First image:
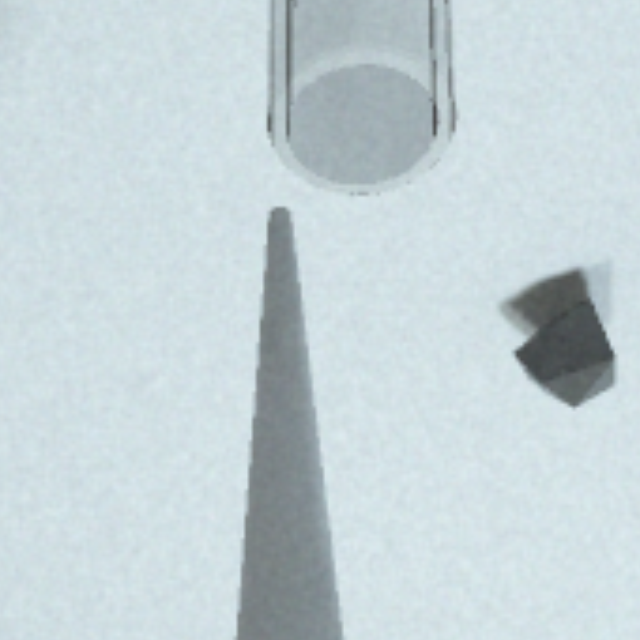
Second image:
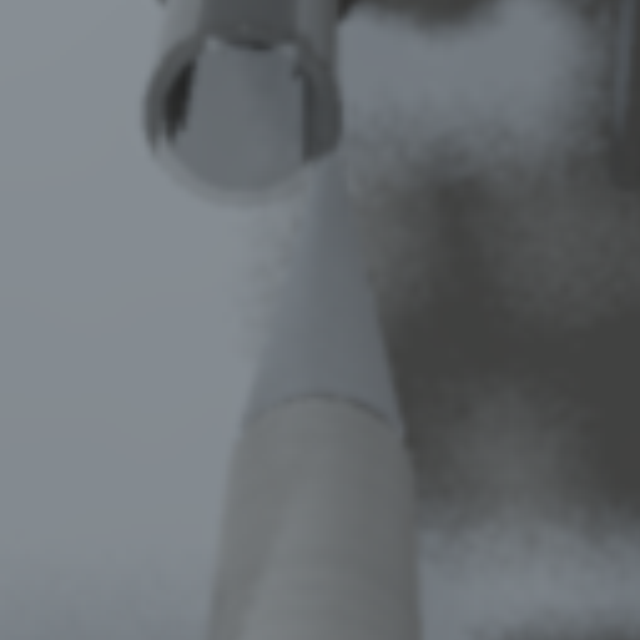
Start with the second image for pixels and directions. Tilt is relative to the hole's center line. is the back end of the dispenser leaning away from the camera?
no
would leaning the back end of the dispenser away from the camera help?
yes
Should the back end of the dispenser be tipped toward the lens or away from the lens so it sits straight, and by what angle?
Away from the lens, 2°
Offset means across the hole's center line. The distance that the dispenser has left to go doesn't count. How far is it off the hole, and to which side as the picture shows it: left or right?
8 mm to the right
